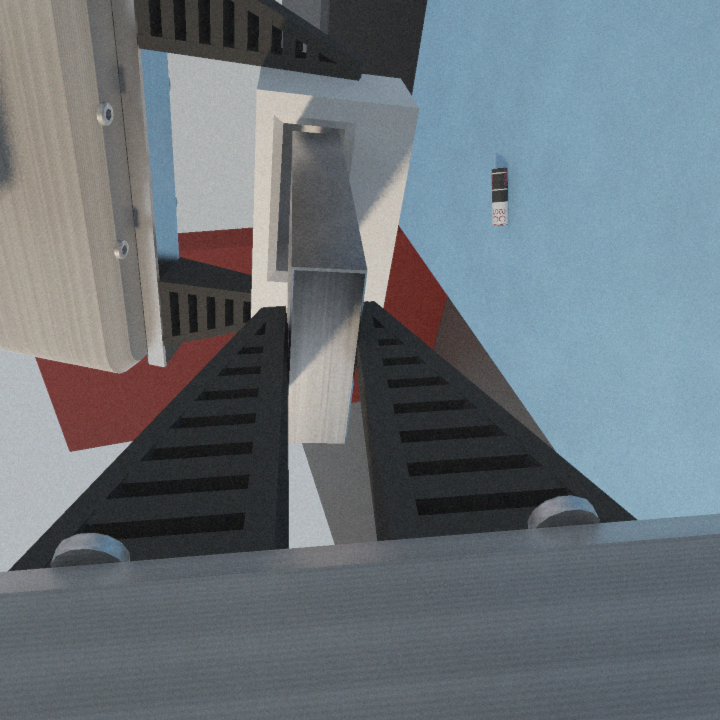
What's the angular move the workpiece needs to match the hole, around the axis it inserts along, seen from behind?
2 degrees clockwise
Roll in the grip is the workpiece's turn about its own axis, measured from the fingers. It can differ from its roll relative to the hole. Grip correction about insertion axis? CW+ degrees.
-6°
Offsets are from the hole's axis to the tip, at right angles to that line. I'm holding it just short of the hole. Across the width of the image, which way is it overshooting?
To the right.
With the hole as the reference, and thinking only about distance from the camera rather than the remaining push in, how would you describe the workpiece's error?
Closer to the camera than the target
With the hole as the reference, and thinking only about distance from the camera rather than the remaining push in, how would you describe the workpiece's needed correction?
Further from the camera
